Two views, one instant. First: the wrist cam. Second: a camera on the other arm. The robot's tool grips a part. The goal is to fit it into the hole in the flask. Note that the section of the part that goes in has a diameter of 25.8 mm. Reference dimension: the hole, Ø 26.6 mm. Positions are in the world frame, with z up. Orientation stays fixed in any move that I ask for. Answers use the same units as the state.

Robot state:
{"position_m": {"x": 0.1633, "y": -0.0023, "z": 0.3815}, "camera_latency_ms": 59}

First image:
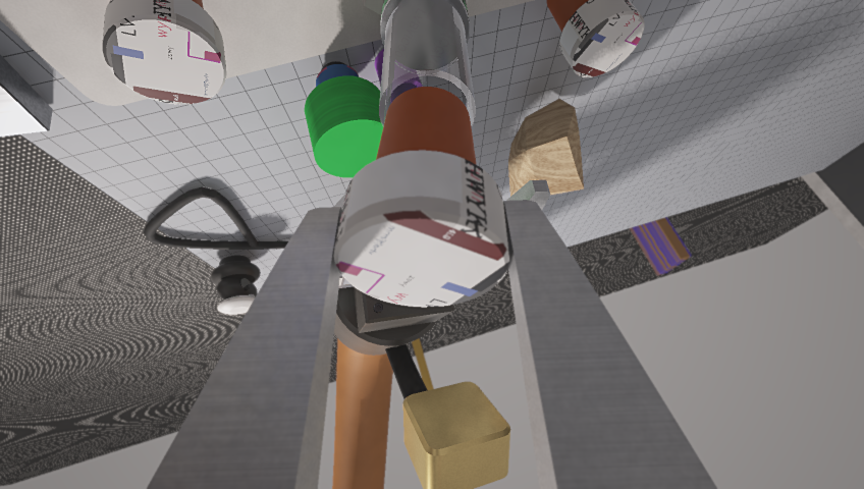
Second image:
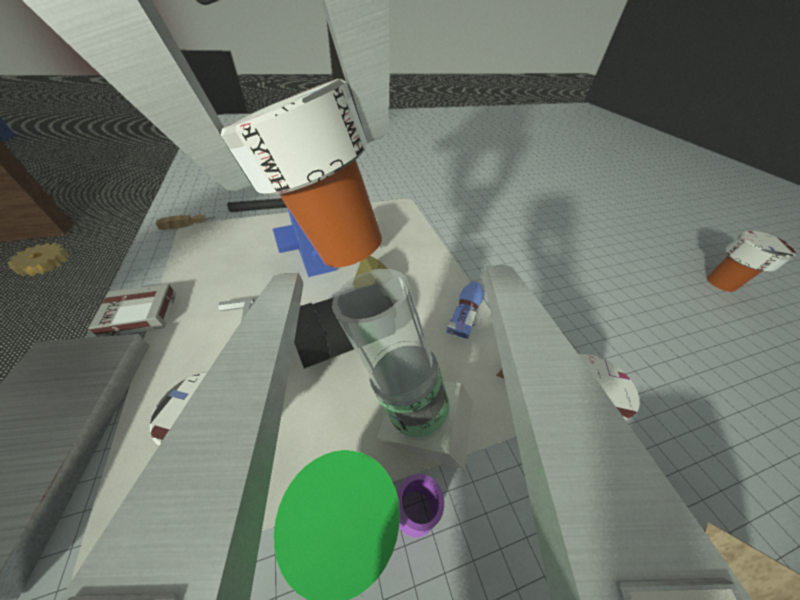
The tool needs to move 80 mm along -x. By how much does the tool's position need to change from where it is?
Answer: {"x": -0.0800, "y": 0.0000, "z": 0.0000}
